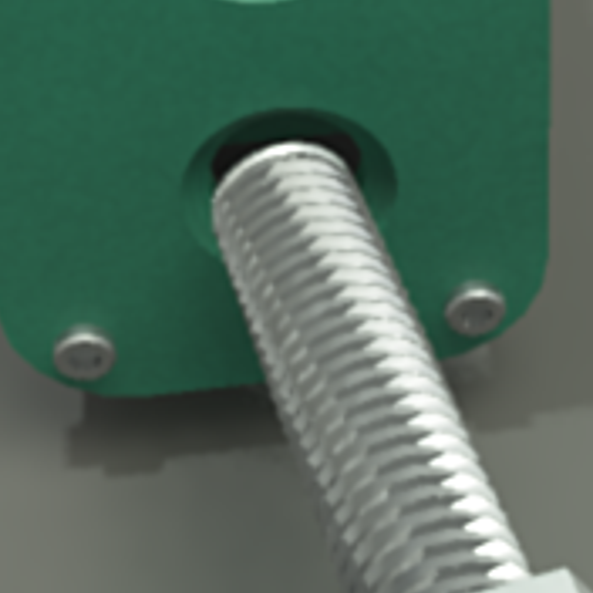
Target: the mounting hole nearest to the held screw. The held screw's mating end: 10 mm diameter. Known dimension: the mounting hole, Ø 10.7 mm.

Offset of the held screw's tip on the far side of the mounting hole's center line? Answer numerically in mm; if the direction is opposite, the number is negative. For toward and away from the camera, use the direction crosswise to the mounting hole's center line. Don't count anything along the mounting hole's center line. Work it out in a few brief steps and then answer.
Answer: Tip at [282, 199], mounting hole at [289, 194]
Gap along the axis ≈ 1.9 mm
Pushed straight in, it lands at [280, 181]
Its miss has a component of 13.6 px toward the camera
Scale that way ≈ 11.46 px/mm
Offset = 13.6 / 11.46 = 1.2 mm
So: -1.2
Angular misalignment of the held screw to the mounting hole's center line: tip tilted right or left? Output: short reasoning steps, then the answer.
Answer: Tip at [282, 199]
30 mm back along its center line: [415, 528]
If it were straight, that would be at [318, 547]
The difference has a component of 98.3 px right
At about 18.31 px/mm, that's 98.3 / 18.31 = 5.4 mm
Its tail end leans asin(5.4 / 30) = 10° that way, so its tip points left
So: Left
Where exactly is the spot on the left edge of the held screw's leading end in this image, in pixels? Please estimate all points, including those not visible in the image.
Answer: [211, 215]
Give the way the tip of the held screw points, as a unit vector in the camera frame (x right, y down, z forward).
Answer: [-0.32, -0.59, 0.74]
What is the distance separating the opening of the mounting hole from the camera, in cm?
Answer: 13.0 cm
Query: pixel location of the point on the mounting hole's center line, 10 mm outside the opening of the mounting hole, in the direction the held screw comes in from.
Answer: [300, 292]
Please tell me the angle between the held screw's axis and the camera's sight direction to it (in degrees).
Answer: 41
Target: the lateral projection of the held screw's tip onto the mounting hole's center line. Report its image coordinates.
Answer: [291, 212]
